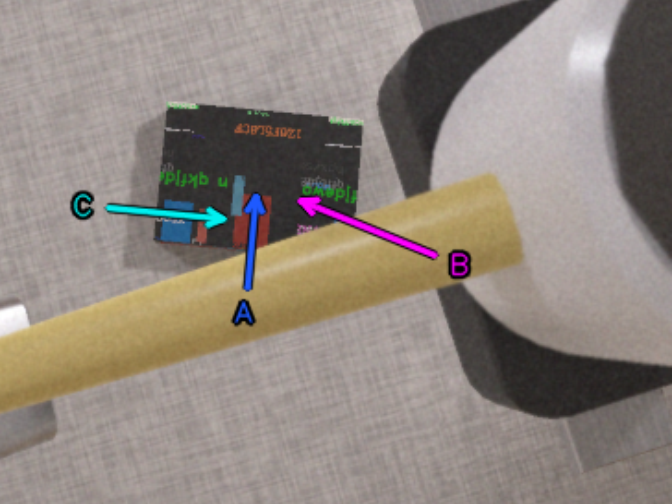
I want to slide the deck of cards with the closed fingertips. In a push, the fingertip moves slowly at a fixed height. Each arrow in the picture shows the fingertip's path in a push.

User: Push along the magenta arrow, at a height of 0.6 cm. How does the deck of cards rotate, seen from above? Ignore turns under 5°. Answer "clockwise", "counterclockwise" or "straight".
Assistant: straight

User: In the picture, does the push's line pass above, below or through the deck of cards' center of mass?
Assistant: Through it

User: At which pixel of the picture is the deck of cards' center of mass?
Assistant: (257, 182)

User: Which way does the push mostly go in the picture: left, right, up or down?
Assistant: left

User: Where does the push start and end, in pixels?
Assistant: From (434, 255) to (301, 201)
